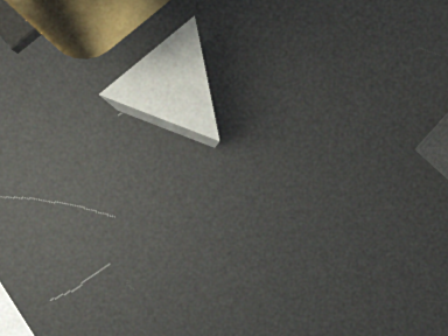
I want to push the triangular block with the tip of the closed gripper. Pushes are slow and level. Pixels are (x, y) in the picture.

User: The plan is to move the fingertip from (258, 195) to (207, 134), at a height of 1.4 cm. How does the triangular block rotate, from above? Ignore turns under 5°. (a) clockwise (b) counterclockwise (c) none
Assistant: c
